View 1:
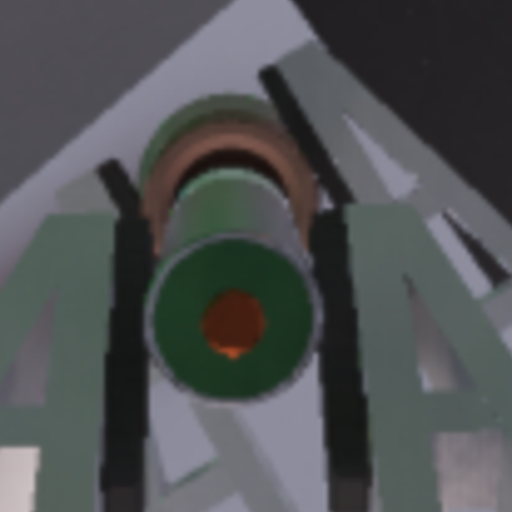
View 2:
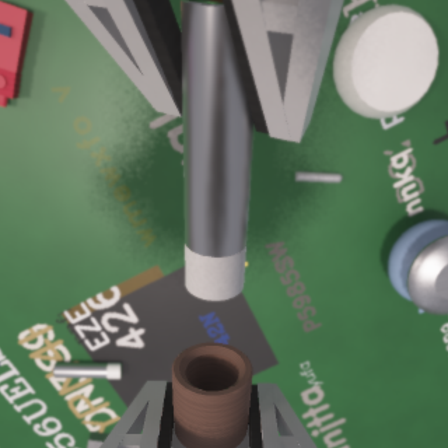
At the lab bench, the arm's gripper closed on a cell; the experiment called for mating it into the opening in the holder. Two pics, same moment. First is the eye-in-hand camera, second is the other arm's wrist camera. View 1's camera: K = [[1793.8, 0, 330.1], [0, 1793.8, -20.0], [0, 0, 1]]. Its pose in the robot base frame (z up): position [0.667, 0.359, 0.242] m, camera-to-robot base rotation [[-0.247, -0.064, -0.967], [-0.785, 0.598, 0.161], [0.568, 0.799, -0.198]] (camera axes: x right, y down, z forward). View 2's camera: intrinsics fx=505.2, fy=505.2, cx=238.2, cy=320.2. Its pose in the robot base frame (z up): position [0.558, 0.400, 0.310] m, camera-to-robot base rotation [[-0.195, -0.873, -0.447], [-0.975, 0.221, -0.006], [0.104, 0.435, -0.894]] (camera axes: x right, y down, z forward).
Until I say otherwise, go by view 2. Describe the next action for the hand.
It's lined up and straight, so push it straight in.
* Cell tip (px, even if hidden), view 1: (231, 231)
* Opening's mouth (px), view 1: (230, 206)
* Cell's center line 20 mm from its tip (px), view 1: (232, 264)
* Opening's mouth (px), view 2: (212, 367)
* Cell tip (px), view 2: (214, 285)
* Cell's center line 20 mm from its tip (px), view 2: (217, 179)
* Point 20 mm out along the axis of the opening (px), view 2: (214, 286)
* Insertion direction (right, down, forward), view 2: [-0.05, 0.79, 0.61]
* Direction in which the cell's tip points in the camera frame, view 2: [-0.05, 0.79, 0.61]
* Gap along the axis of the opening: 20.3 mm
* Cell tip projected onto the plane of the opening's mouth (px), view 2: (212, 367)
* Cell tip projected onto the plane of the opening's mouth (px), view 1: (230, 206)
